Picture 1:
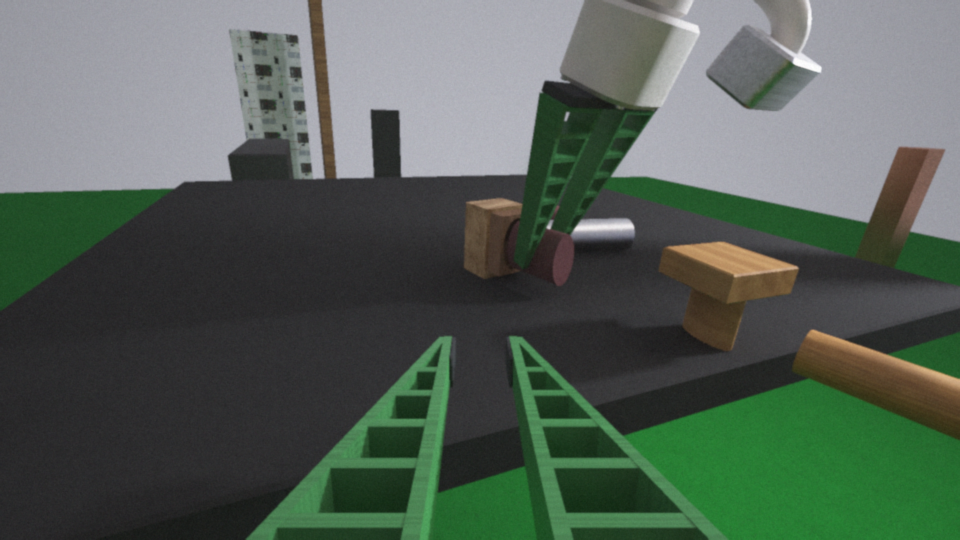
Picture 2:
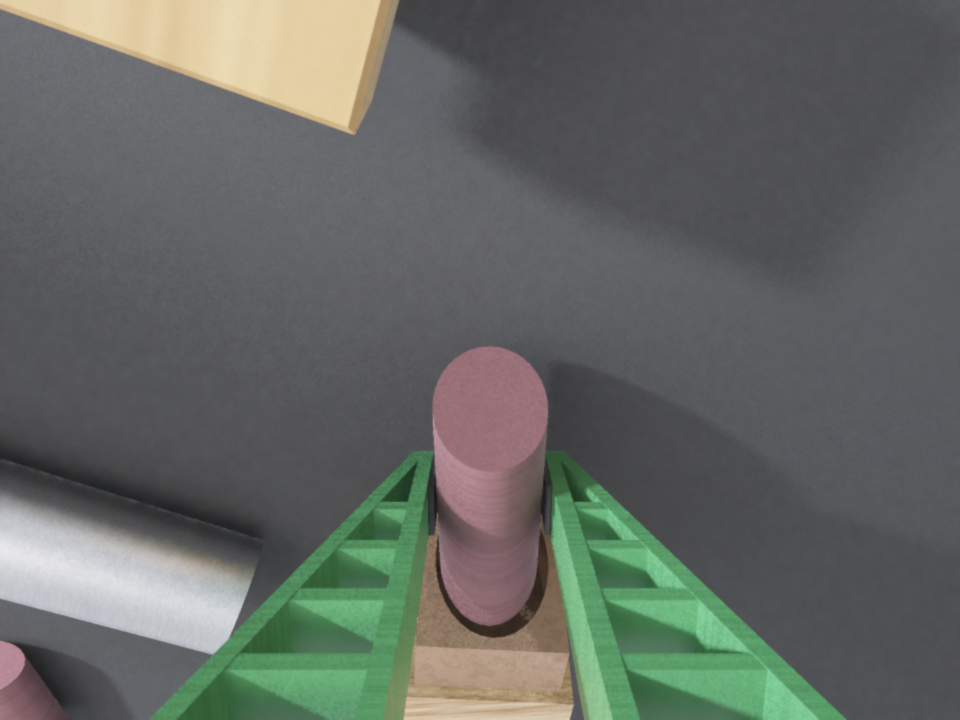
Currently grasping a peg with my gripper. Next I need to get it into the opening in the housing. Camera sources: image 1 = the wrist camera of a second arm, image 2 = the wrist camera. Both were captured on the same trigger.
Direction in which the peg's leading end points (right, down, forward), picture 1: [-0.65, -0.30, 0.70]
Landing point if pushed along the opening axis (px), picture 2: (488, 554)
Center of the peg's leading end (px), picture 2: (488, 551)
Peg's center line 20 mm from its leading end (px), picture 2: (489, 492)
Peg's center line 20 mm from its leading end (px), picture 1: (536, 251)
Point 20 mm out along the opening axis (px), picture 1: (533, 251)
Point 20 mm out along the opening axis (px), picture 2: (499, 497)
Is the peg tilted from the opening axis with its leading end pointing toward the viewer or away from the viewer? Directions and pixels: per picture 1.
Toward
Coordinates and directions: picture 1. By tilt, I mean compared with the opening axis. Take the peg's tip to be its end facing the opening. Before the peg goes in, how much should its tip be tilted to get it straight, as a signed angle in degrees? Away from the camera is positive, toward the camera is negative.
+3.8°
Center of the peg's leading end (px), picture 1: (517, 244)
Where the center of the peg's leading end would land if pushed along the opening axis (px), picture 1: (517, 244)
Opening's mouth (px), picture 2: (491, 555)
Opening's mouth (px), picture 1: (516, 244)
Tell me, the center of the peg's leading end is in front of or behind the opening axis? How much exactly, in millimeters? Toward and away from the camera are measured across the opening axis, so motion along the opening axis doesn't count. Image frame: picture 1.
0.9 mm behind
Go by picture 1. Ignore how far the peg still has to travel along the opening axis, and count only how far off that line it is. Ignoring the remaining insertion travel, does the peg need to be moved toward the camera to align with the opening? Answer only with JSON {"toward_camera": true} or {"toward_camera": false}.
{"toward_camera": true}
